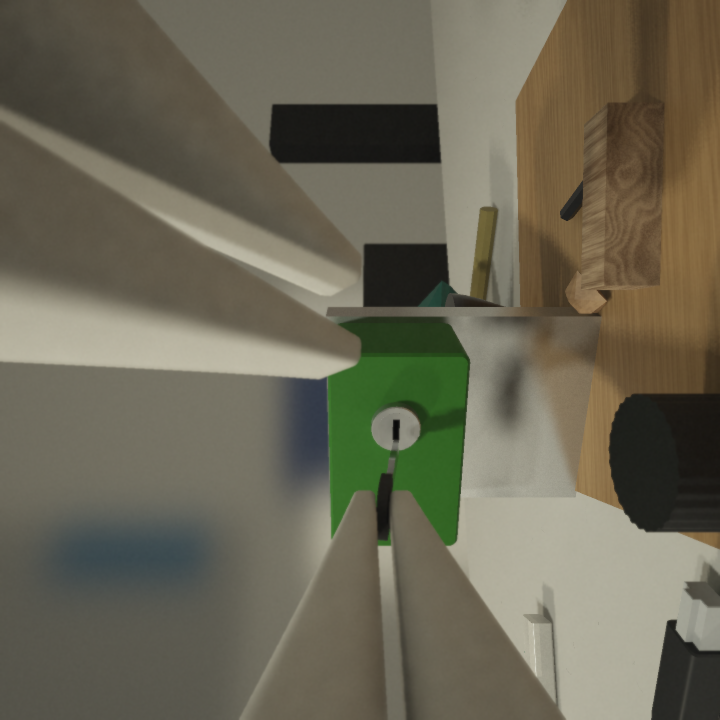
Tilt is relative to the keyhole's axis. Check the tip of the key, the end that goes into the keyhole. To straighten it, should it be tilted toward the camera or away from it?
Toward the camera

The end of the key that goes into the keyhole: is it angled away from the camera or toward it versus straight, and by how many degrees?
Away from the camera, 2°

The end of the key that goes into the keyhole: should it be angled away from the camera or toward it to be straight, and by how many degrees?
Toward the camera, 2°

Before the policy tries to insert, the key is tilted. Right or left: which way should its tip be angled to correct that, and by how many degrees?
Left, 9 degrees

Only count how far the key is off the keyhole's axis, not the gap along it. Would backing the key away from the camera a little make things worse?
Yes
